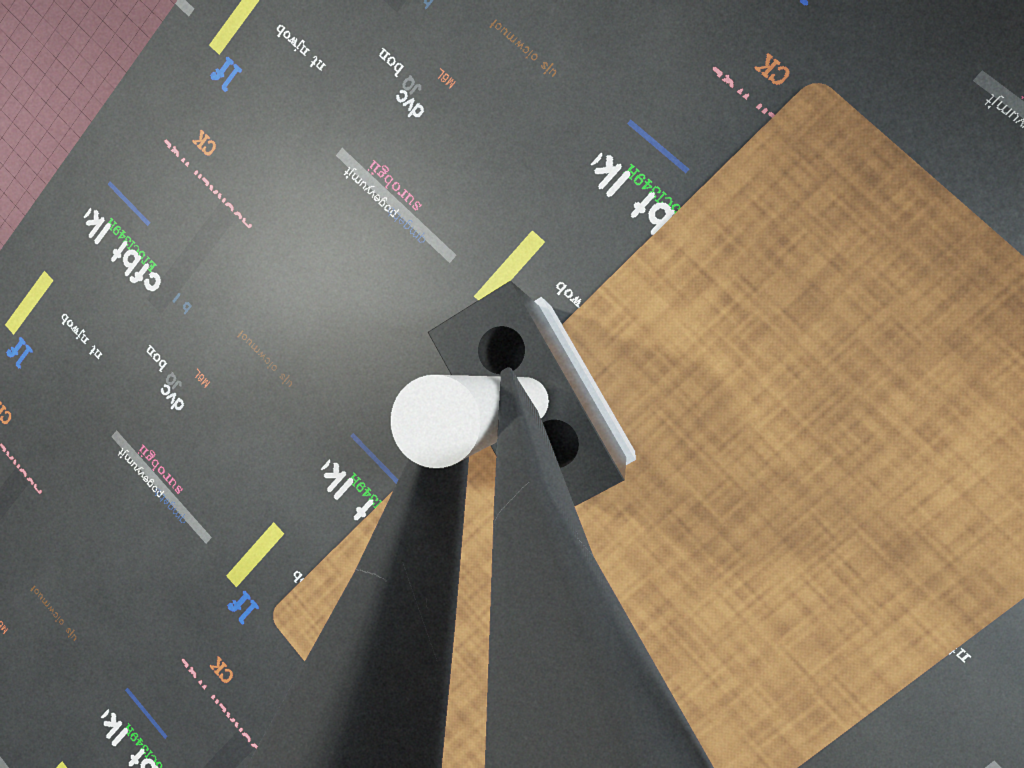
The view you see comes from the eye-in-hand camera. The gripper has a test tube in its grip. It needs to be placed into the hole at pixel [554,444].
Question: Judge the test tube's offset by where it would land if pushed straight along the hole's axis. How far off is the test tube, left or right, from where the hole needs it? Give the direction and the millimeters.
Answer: 9.5 mm left

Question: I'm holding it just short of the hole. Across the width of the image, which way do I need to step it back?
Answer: To the right.

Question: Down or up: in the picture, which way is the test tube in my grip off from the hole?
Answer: up
